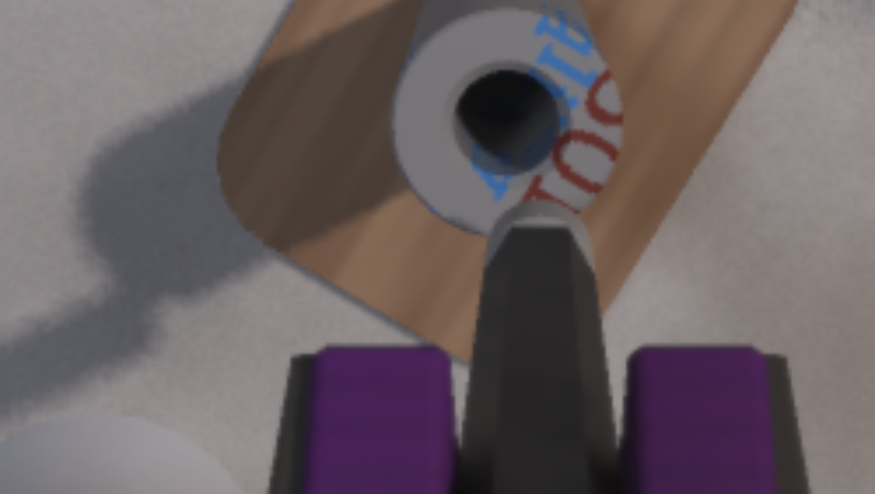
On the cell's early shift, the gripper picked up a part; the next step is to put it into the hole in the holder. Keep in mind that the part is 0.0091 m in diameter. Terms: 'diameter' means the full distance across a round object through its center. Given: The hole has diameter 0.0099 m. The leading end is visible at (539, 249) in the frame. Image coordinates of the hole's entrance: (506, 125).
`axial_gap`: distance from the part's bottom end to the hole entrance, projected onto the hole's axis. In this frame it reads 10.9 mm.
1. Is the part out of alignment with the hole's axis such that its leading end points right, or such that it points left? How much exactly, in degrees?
Right, 2°
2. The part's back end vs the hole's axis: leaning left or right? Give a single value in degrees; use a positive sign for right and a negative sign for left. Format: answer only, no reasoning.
-2
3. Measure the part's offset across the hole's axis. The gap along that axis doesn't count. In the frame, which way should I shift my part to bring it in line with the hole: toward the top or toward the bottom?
top
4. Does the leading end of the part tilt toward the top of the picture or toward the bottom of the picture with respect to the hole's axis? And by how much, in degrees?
Down, 2°
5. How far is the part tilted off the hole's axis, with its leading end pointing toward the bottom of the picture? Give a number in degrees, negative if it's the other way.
2
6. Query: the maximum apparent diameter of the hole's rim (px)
108 px
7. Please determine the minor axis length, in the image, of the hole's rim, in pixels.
106 px
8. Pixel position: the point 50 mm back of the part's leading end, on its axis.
(539, 421)
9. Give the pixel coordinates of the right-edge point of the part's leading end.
(580, 249)
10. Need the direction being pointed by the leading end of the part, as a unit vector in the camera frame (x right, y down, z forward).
[0.00, -0.07, 1.00]
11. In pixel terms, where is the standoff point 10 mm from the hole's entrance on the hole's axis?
(507, 145)
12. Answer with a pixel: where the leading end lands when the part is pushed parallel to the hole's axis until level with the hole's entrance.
(535, 221)
